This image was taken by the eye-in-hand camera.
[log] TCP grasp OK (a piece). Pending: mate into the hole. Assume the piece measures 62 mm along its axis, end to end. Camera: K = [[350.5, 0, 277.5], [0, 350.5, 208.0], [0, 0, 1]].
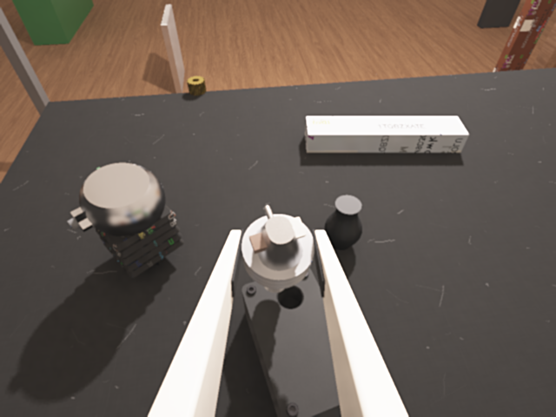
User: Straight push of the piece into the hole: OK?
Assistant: No. Swing the piece's tail end 3 deg to the left and 10 deg away from the viewer, pivoting on its leading end. Move the piece 0.009 m to the right and 0.004 m toward the viewer. Then slide it straight in.
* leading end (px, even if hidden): [274, 281]
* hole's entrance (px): [290, 296]
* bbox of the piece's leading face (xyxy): [263, 270, 286, 292]
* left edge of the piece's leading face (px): [263, 280]
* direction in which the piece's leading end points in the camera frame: [-0.04, 0.54, 0.84]
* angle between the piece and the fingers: 57 deg
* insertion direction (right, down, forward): [0.00, 0.68, 0.73]
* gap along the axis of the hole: 0.010 m
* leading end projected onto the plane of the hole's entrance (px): [274, 290]
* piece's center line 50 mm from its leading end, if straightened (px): [274, 225]
